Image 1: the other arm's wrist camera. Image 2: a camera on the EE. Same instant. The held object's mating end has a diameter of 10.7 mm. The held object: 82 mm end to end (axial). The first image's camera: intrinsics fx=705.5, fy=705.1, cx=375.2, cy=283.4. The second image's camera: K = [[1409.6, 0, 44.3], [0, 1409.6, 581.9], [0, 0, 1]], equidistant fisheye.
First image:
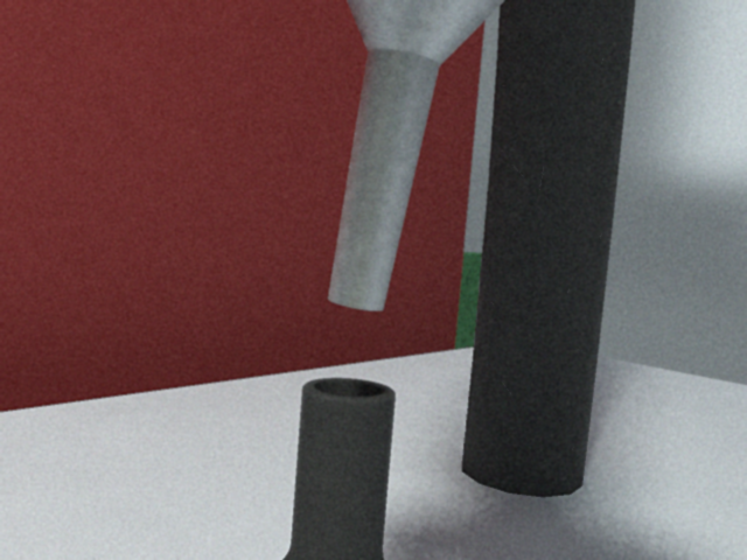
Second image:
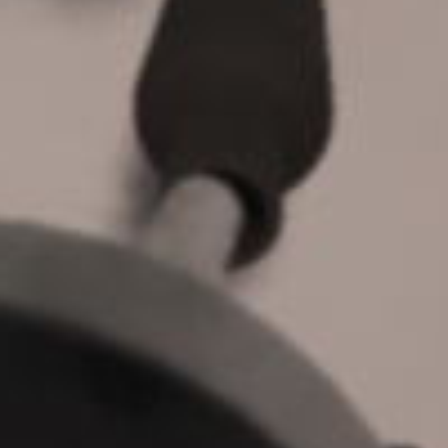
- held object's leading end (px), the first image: (355, 303)
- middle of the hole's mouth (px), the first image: (349, 387)
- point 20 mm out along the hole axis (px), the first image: (359, 267)
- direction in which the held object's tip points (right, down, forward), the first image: [-0.19, 0.97, 0.12]
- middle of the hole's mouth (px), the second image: (220, 216)
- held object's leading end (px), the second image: (202, 213)
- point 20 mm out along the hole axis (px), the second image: (211, 286)
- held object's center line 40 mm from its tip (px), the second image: (119, 385)
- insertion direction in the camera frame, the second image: [0.16, -0.61, 0.78]
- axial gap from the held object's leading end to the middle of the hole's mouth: 15 mm
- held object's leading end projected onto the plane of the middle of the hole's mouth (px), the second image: (209, 166)
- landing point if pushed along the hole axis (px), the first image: (348, 397)
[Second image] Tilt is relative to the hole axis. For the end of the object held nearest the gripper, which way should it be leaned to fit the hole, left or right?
right
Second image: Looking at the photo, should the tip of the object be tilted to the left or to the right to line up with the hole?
To the left.
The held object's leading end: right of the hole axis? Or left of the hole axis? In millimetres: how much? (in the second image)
left, 2 mm
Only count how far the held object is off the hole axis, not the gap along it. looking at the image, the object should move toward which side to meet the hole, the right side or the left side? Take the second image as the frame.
the right side
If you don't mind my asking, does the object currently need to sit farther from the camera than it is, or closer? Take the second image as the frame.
farther
